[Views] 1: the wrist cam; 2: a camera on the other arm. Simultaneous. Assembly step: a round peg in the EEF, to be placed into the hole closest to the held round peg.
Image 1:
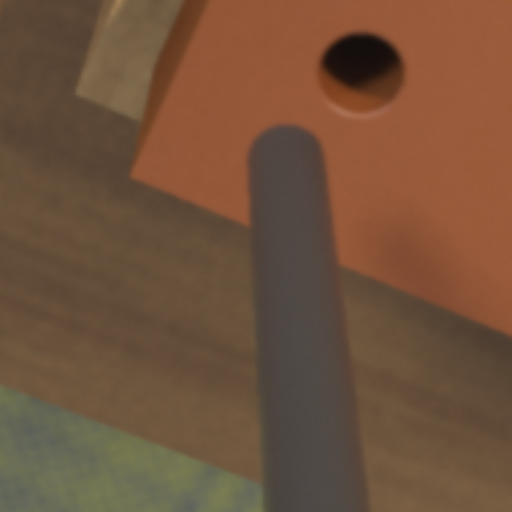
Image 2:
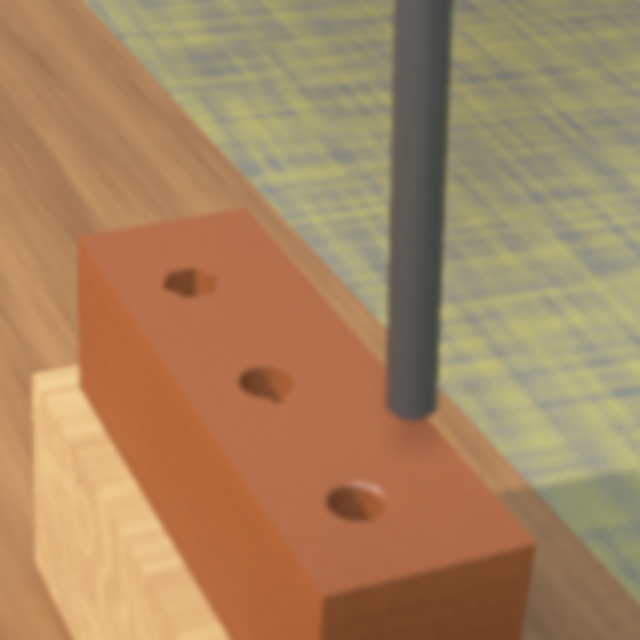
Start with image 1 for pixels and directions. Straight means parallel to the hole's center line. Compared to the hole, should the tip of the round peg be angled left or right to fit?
Right.

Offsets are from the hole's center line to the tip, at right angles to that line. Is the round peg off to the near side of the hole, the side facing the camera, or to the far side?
far

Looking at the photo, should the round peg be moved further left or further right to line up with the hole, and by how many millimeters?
Further right, 5.1 mm
